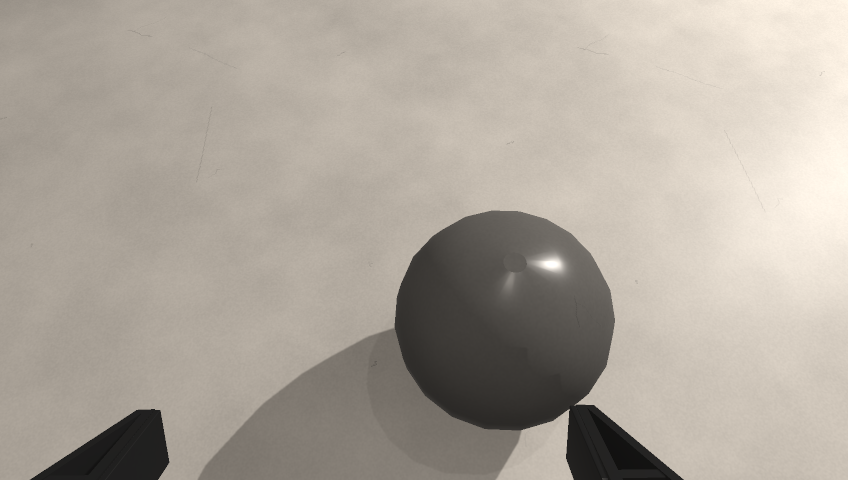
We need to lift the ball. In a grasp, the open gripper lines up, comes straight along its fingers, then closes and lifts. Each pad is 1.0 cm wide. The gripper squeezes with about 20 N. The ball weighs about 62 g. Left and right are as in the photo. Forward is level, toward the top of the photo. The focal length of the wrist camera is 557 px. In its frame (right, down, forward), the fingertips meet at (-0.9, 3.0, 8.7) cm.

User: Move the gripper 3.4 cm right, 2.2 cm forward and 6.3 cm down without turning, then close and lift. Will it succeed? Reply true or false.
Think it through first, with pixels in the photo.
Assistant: Open fingertips: (403, 412) and (636, 409)
Their height above the table: 1.6 cm
Way in: clear.
The fingers overlap it by 1.3 cm from their tips.
They only catch its edge, so the first finger pushes it aside.
Answer: false
